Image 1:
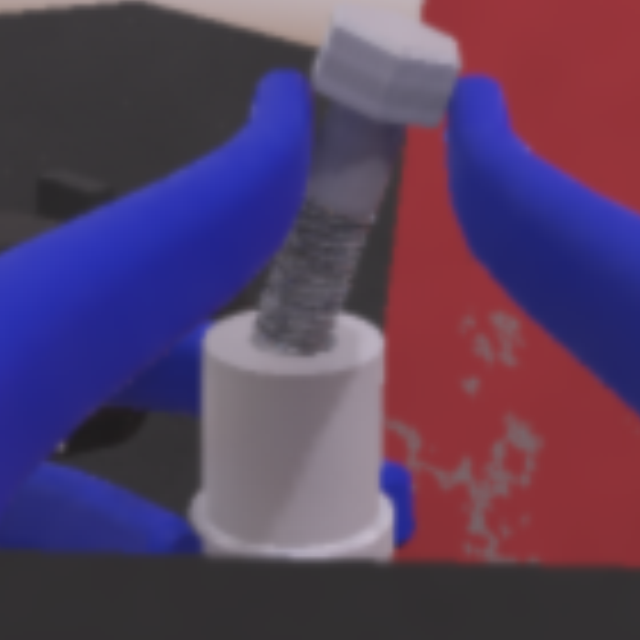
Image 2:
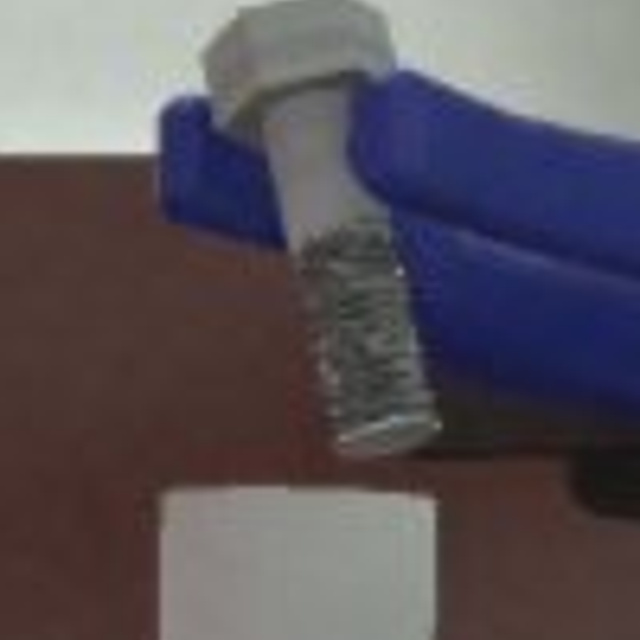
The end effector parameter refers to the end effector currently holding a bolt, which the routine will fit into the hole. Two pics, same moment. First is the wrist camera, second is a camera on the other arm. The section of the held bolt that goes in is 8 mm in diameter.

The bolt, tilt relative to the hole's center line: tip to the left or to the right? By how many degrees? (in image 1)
18 degrees left
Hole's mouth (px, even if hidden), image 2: [299, 498]
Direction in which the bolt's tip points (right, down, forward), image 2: [0.22, 0.96, -0.16]
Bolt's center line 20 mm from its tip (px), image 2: [329, 188]
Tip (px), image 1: [289, 337]
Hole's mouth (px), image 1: [294, 339]
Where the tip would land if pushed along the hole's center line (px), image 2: [387, 510]
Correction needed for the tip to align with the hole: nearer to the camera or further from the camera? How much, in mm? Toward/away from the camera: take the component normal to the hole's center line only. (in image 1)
12.3 mm further
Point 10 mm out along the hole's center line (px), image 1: [295, 250]
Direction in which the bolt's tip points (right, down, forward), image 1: [-0.32, 0.91, 0.26]
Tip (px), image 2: [389, 440]
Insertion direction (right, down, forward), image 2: [-0.02, 1.00, 0.02]
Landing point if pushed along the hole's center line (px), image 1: [288, 385]
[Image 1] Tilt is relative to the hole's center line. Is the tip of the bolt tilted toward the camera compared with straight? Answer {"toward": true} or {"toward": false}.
{"toward": false}
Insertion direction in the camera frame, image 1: [-0.02, 0.97, 0.25]
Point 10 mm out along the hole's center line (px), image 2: [303, 354]
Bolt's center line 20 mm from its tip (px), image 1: [354, 155]
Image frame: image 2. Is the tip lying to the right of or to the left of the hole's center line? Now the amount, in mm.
6.3 mm right
